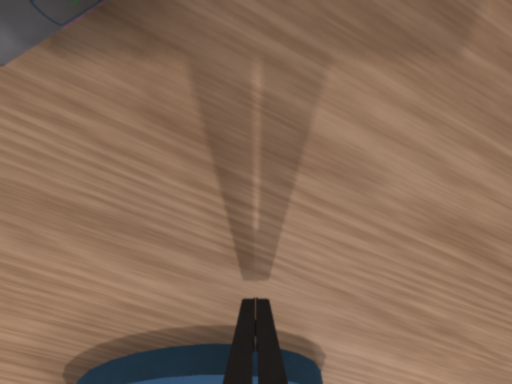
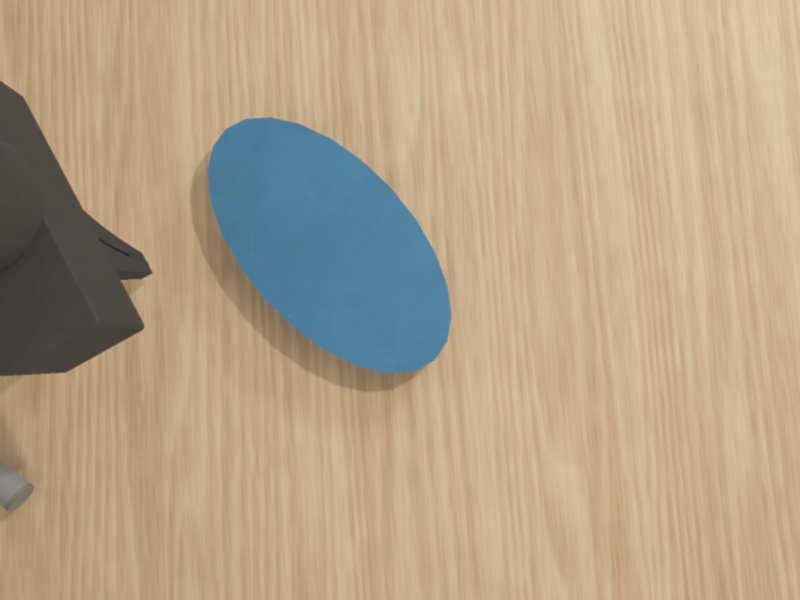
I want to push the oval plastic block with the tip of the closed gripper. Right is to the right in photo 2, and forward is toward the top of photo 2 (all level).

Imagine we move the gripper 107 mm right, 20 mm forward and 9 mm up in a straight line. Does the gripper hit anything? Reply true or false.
true
